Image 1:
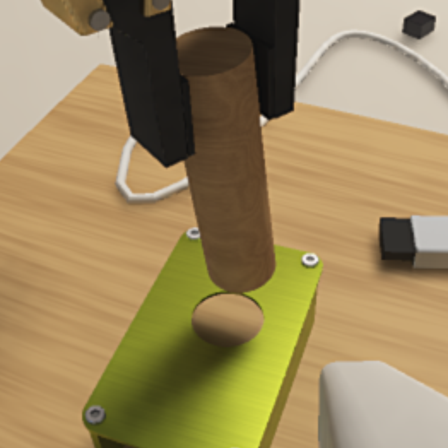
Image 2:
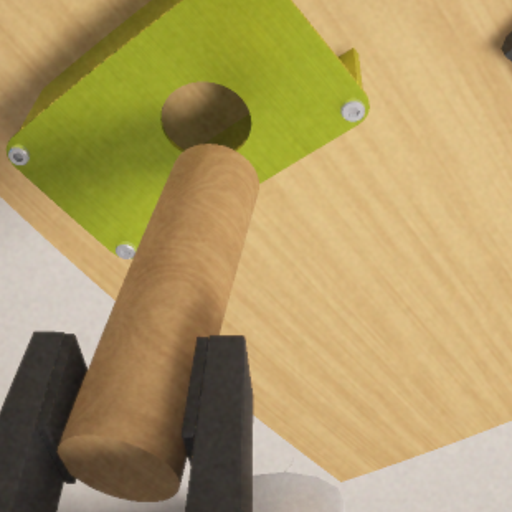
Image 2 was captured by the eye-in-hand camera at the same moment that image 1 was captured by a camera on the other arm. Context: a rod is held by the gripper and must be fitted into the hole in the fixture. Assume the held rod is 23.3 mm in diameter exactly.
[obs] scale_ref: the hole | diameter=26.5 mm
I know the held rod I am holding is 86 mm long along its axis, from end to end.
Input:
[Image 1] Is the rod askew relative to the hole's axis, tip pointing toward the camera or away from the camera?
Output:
Away
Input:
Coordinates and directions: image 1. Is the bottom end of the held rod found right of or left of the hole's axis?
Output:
Right
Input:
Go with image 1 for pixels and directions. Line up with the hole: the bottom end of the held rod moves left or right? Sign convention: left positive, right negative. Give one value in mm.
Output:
5.6
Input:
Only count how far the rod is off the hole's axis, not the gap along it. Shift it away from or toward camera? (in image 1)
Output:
Toward
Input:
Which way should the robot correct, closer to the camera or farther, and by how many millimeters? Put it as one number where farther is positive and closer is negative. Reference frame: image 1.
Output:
-1.4 mm
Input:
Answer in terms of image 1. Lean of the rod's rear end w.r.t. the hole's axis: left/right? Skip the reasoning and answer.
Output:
Left
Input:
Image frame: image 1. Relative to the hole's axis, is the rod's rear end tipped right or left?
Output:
Left
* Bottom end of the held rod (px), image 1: (241, 265)
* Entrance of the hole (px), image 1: (227, 318)
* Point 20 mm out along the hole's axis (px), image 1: (225, 280)
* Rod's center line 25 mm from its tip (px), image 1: (233, 214)
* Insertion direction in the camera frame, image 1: [-0.03, 0.75, 0.66]
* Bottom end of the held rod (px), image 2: (215, 180)
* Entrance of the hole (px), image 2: (205, 121)
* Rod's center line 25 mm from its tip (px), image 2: (192, 245)
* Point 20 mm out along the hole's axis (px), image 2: (197, 162)
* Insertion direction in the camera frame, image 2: [-0.03, -0.63, 0.78]
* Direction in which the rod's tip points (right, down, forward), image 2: [0.09, -0.63, 0.77]
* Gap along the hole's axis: 25.7 mm
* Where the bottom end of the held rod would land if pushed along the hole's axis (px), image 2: (224, 127)
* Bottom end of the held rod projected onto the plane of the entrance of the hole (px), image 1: (242, 314)
